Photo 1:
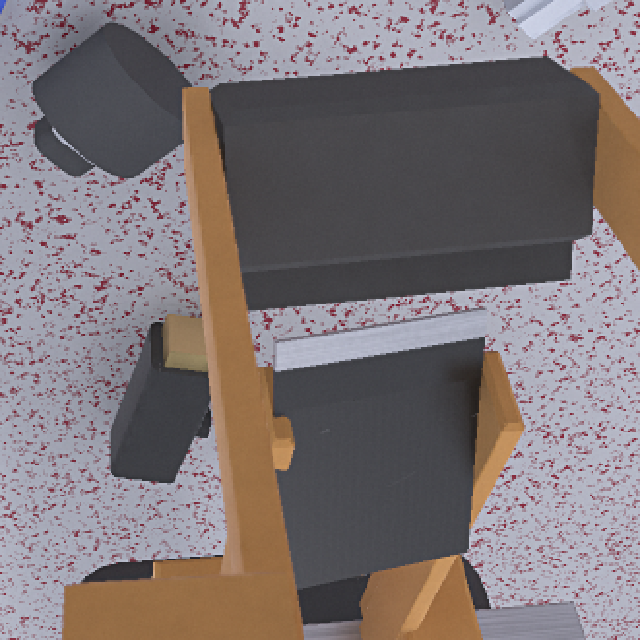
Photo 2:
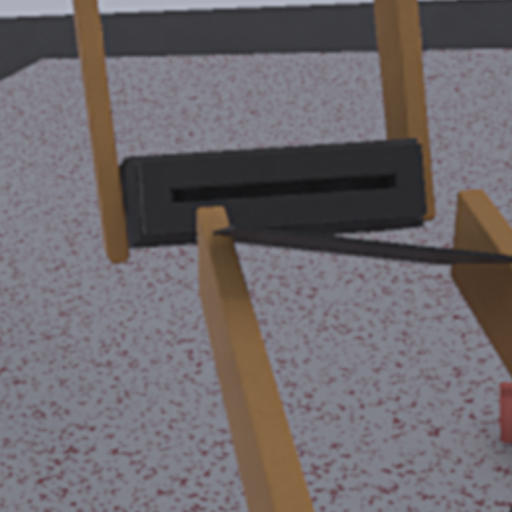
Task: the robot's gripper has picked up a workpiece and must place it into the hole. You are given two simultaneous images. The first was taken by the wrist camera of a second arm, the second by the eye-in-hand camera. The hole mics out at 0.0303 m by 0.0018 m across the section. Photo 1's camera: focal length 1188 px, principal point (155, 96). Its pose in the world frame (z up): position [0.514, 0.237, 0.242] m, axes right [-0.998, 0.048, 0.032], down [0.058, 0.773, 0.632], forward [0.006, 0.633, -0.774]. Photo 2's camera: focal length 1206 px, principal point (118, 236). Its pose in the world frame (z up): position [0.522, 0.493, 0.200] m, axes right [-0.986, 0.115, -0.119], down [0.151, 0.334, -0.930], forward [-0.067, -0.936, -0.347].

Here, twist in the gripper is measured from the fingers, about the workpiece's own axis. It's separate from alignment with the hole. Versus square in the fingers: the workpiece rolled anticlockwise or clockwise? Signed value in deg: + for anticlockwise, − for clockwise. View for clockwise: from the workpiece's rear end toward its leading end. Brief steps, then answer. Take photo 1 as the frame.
Across its leading end, its midline runs from (279, 341) to (482, 308)
Square in the fingers, that would run from (273, 331) to (490, 317)
So it's rolled about 10° clockwise
Answer: -10

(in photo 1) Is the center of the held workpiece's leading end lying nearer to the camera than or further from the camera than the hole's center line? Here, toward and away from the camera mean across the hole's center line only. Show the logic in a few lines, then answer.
Photo 1: leading end at (383, 324), hole at (396, 277)
Photo 2: leading end at (314, 250), hole at (285, 188)
Let g be the gap along the axis, d the offset away from photo 1's camera, and s the offset to the right in photo 1
s ≈ -1.6 mm
In photo 1 it looks 6.0 mm out along the axis: 0.9 g - 0.44 d = 6.0
In photo 2 it looks 8.4 mm across the axis (down is positive): 1.0 d - 0.01 s = 8.4
Solving: g = 10.8 mm, d = 8.4 mm
Answer: Further

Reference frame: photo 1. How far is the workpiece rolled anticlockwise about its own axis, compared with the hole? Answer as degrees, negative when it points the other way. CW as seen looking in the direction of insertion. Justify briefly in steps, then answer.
Across its leading end, its midline runs from (279, 341) to (482, 308)
Matched to the hole, that would run from (273, 331) to (490, 317)
So it's rolled about 10° clockwise
Answer: -10

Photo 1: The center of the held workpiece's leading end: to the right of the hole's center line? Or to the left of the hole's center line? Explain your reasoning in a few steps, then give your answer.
Leading end at (383, 324), hole at (396, 277)
Gap along the axis ≈ 10.8 mm
Pushed straight in, it lands at (383, 246)
Its miss has a component of 13.5 px to the left
Scale that way ≈ 8.44 px/mm
Offset = 13.5 / 8.44 = 1.6 mm
Answer: Left
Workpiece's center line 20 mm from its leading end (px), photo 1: (376, 460)
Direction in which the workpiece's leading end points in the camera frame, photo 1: [-0.02, -0.95, -0.30]
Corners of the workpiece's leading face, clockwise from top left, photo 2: (201, 235), (426, 259), (425, 265), (201, 240)
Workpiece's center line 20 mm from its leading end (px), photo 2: (348, 247)
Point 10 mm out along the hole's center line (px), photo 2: (301, 182)
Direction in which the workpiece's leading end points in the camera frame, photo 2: [-0.02, 0.03, 1.00]
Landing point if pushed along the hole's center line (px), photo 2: (295, 251)
